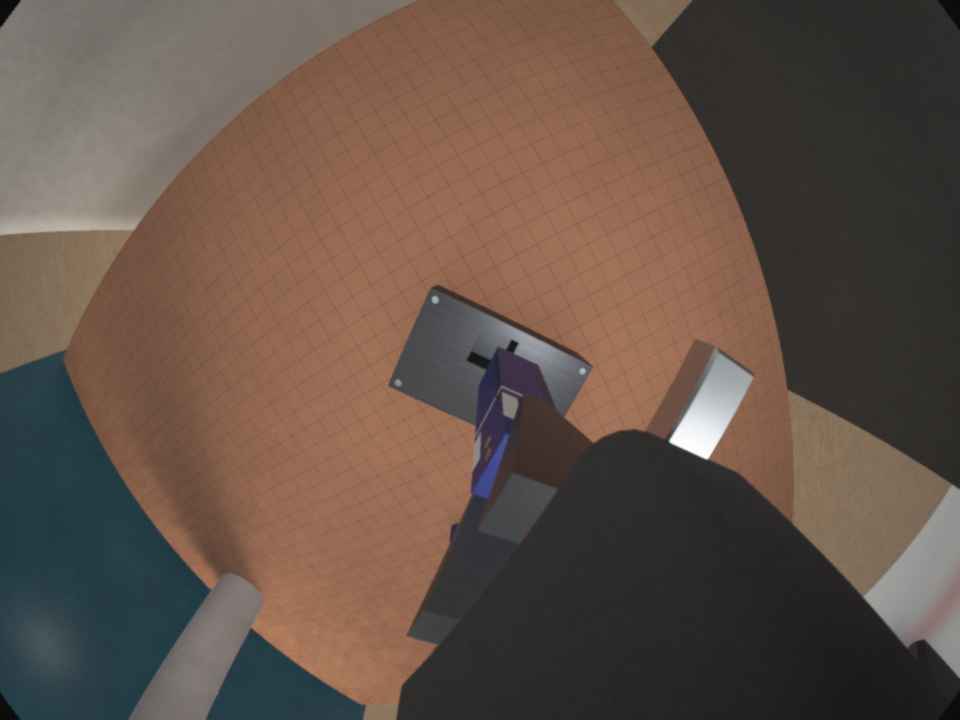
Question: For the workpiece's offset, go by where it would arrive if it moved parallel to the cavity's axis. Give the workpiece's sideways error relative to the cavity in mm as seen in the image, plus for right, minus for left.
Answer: +7 mm
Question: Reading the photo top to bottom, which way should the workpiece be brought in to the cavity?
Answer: Toward the top
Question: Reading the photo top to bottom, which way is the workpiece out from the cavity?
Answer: Toward the bottom
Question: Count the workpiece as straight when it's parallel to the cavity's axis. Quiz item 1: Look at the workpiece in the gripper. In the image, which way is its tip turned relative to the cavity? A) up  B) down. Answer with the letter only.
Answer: A
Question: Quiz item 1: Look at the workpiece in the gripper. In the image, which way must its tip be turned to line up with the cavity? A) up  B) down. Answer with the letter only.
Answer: B
